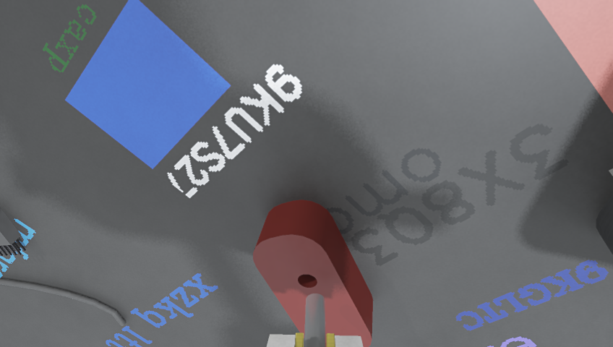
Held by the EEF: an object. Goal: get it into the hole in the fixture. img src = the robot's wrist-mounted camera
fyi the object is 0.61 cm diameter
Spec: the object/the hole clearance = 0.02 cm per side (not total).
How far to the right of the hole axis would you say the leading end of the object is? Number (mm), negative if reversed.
3.6

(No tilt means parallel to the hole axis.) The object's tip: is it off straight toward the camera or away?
Away, by 5°.

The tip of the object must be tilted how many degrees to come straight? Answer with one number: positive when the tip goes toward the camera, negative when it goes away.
+5°

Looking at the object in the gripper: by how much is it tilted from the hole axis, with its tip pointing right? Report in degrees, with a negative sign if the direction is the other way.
-7

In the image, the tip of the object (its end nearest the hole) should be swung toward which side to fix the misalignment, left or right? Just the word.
right

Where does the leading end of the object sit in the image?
(315, 299)

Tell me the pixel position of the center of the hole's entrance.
(307, 281)

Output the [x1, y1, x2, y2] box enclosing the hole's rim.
[297, 274, 317, 287]

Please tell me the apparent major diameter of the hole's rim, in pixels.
20

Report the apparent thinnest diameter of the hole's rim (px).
13

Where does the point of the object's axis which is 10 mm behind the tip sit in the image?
(315, 325)

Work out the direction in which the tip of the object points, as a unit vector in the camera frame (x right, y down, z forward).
[0.03, -0.50, 0.86]

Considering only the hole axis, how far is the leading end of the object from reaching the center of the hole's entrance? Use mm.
6.9 mm

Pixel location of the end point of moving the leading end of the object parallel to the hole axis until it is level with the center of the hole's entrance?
(318, 282)

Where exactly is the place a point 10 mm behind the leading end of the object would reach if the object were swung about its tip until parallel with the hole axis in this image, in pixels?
(310, 326)

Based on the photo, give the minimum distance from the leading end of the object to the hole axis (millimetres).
3.6
